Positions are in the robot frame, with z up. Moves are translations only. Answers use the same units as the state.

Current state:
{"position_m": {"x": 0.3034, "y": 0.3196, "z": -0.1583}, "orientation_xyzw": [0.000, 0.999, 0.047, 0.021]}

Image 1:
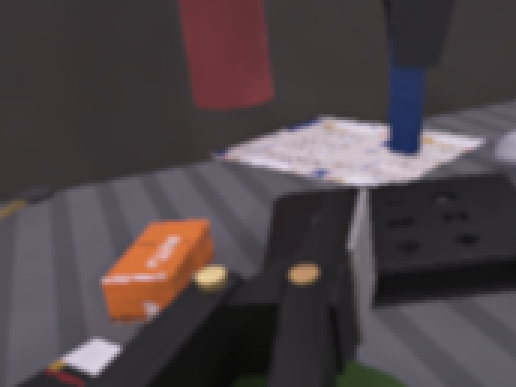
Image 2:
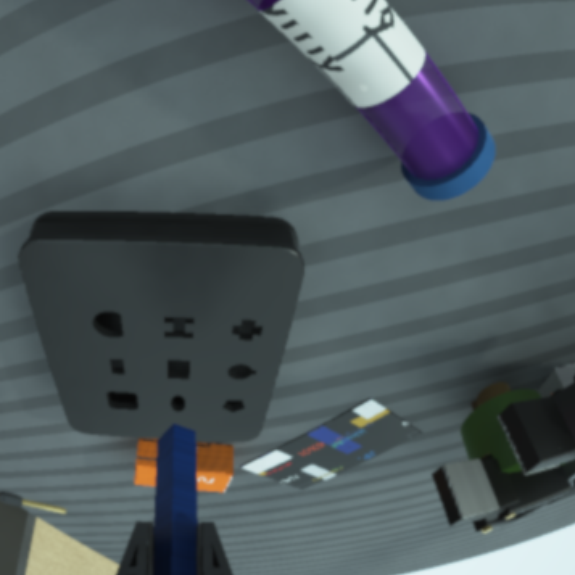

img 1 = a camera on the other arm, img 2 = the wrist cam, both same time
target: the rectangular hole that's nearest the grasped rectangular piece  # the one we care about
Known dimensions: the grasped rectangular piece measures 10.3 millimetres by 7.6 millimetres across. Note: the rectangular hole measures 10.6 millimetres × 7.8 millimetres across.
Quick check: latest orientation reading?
[0.000, 0.999, 0.047, 0.021]
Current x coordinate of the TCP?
0.3034 m
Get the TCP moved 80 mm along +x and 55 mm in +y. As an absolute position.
{"x": 0.3834, "y": 0.3746, "z": -0.1583}
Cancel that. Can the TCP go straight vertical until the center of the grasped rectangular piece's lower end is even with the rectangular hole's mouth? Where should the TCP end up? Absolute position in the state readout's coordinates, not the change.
{"x": 0.3034, "y": 0.3196, "z": -0.1867}
